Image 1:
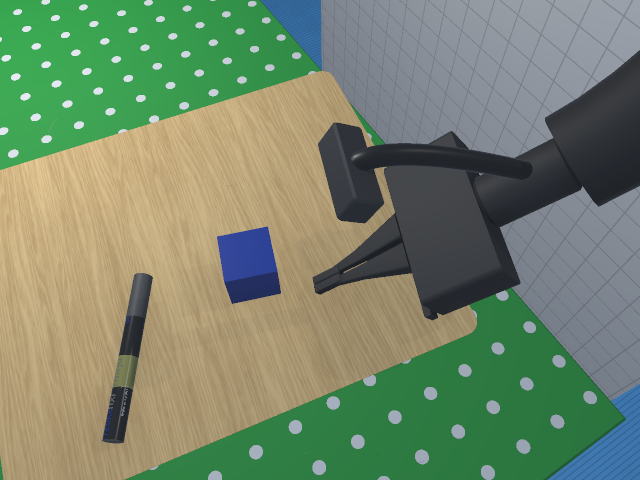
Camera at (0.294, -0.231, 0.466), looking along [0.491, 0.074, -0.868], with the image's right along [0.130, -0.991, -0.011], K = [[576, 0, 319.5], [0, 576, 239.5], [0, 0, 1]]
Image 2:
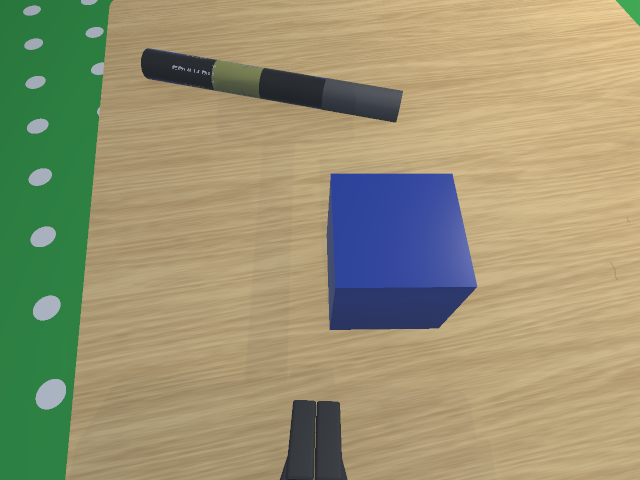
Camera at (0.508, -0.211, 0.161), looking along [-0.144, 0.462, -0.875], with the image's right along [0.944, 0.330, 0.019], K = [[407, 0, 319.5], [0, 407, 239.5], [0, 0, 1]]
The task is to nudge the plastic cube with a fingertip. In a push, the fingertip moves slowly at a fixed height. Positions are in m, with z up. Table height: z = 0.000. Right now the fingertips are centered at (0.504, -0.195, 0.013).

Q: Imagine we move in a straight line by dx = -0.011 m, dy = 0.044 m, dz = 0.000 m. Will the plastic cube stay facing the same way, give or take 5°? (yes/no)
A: no

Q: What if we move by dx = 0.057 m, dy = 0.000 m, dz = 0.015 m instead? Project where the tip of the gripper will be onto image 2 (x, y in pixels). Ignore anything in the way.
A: (505, 473)

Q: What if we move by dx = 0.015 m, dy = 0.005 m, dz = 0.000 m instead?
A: (363, 407)
